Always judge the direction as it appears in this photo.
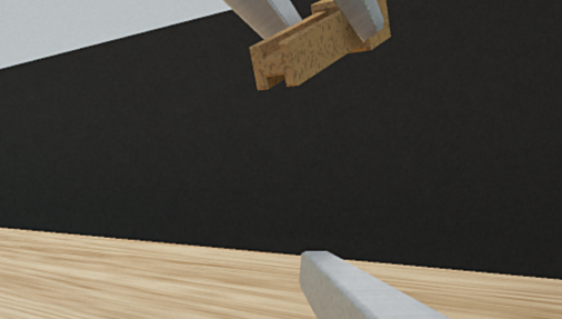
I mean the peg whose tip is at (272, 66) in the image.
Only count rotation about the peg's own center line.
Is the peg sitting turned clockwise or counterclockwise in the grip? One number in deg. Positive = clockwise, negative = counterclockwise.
24.8
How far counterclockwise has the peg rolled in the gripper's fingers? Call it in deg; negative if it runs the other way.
-24.8
